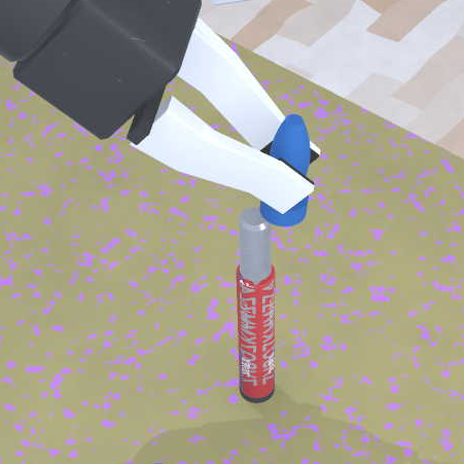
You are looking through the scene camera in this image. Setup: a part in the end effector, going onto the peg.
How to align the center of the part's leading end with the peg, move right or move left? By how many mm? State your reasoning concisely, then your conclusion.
Leading end at x=283, y=210, peg at x=254, y=216
Gap along the axis ≈ 1.3 mm
Pushed straight on, it lands at x=283, y=212
Its miss has a component of 28.1 px right
Scale that way ≈ 2.03 px/mm
Offset = 28.1 / 2.03 = 13.8 mm
Final answer: 13.8 mm left
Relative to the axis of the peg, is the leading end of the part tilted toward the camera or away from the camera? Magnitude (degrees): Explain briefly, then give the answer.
If it were straight, the part would be seen about 43° from end-on
It's seen about 47° from end-on
Its tail end leans 47 - 43 = 4° away from the camera, so its leading end points toward the camera
Final answer: 4 deg toward
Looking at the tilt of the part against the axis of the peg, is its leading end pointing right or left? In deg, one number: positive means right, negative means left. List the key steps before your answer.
Leading end at x=283, y=210
50 mm back along its center line: x=292, y=133
If it were straight, that would be at x=283, y=138
The difference has a component of 8.8 px right
At about 2.15 px/mm, that's 8.8 / 2.15 = 4.1 mm
Its tail end leans asin(4.1 / 50) = 5° that way, so its leading end points left
Final answer: -5
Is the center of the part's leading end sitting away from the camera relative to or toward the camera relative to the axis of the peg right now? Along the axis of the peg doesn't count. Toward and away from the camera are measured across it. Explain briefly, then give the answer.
Leading end at x=283, y=210, peg at x=254, y=216
Gap along the axis ≈ 1.3 mm
Pushed straight on, it lands at x=283, y=212
Its miss has a component of 3.8 px away from the camera
Scale that way ≈ 1.49 px/mm
Offset = 3.8 / 1.49 = 2.6 mm
Final answer: Away
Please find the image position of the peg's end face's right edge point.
x=267, y=216
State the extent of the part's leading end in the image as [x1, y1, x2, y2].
[259, 194, 306, 227]
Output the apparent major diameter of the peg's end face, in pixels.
25
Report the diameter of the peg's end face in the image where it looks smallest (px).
18
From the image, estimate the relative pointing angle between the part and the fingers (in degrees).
54
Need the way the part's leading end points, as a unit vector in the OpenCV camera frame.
[-0.12, 0.74, 0.66]
